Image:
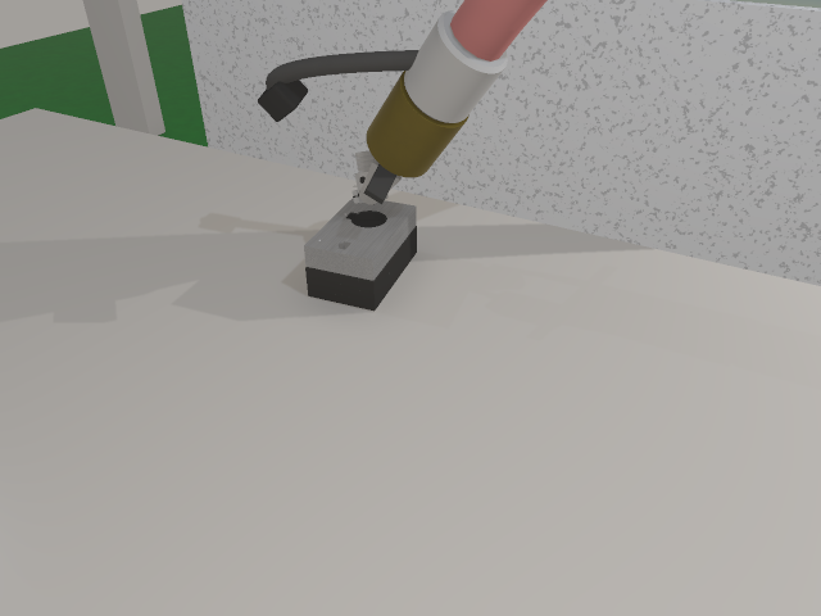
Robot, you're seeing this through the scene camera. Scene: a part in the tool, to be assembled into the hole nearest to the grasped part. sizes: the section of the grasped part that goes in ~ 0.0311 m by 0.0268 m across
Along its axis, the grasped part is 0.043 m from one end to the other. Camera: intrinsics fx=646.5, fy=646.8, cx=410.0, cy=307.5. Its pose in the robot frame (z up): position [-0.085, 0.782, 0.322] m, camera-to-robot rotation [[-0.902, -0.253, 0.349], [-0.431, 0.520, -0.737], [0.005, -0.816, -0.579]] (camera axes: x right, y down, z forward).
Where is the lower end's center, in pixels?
[373, 200]

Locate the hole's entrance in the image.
[368, 219]

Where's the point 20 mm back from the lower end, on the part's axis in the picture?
[370, 178]

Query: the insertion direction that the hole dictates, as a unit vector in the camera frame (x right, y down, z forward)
[-0.01, 0.82, 0.58]

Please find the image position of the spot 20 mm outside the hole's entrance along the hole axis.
[368, 198]

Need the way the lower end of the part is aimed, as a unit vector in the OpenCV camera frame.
[0.15, 0.96, 0.23]

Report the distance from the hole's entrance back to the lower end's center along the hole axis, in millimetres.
14 mm

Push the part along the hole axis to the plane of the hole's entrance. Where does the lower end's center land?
[374, 214]

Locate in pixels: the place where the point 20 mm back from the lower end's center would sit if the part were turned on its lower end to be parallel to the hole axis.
[373, 179]

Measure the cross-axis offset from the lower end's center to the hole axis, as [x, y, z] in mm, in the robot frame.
[0.4, 9.2, 0.0]

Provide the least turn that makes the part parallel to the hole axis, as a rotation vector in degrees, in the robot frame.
[-16, -18, 0]

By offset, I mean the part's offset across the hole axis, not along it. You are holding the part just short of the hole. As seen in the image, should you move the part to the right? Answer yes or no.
No

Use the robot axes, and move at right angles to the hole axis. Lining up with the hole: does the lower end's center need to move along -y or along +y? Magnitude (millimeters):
+y, 9 mm

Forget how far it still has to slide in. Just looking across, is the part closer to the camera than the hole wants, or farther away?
farther away

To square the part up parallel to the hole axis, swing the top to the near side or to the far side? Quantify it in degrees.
Near side, 23°

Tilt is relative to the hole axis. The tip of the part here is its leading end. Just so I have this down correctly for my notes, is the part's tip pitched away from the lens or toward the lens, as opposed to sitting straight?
Toward

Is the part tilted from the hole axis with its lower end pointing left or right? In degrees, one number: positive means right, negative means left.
8

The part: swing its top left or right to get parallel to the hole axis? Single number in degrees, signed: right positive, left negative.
8

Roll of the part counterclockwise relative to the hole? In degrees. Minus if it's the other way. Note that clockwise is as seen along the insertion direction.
4
